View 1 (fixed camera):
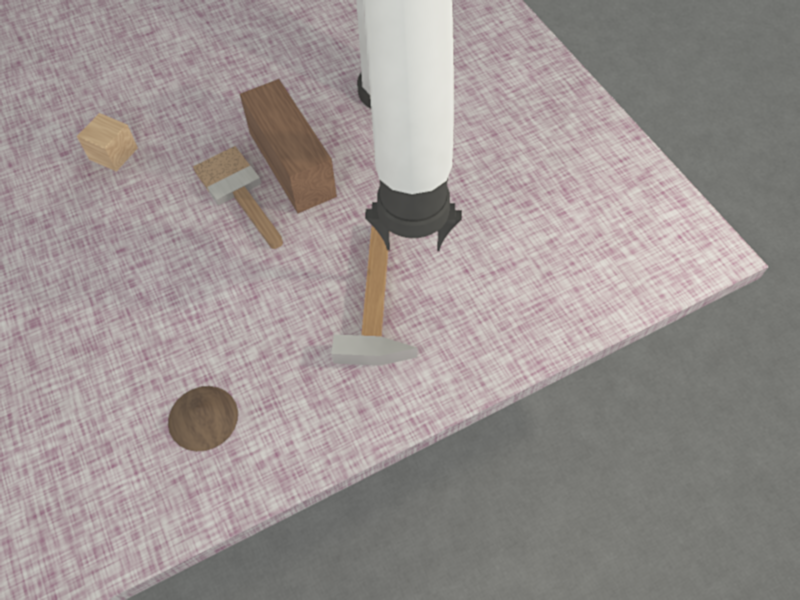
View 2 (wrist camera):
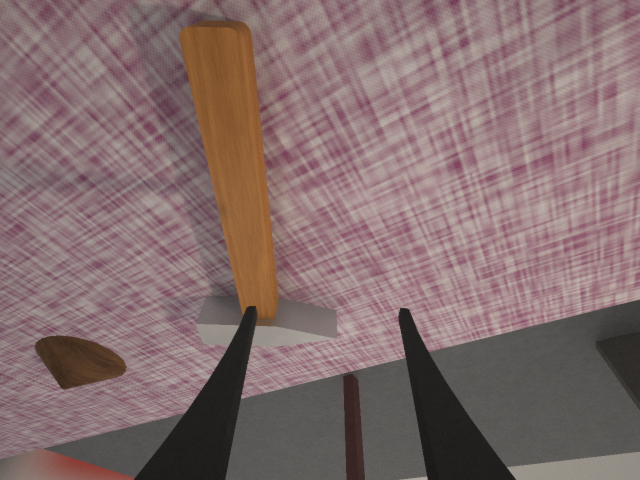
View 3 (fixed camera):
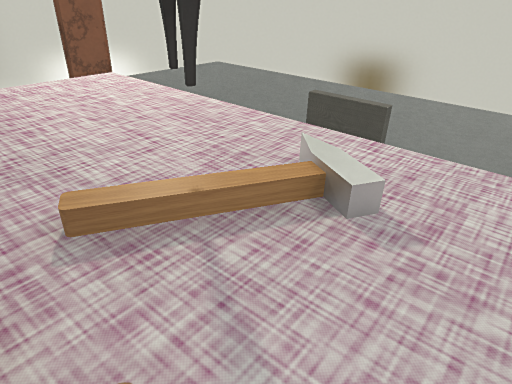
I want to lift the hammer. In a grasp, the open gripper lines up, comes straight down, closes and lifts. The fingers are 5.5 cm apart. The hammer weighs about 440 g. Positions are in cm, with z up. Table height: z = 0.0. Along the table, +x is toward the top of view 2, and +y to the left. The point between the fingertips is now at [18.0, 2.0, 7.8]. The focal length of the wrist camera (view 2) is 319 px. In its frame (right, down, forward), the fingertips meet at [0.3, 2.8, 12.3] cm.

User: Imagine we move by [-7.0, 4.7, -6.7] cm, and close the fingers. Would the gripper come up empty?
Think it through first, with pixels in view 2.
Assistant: Open fingertips: [218, 293] and [298, 294]
Their height above the table: 1.2 cm
Way in: clear.
The fingers overlap it by 0.7 cm from their tips.
Width at the pads: 2.2 cm
Once gripped, the pads press on it head-on.
Weight: about 440 g
Center of mass: [256, 312], 2.1 cm horizontally from the middle of where it's gripped
The pads can hold that.
Answer: No.

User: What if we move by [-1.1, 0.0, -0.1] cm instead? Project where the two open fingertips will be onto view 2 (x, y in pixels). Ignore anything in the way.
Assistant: [260, 323] and [394, 325]

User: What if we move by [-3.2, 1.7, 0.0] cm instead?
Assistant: [227, 352] and [348, 354]
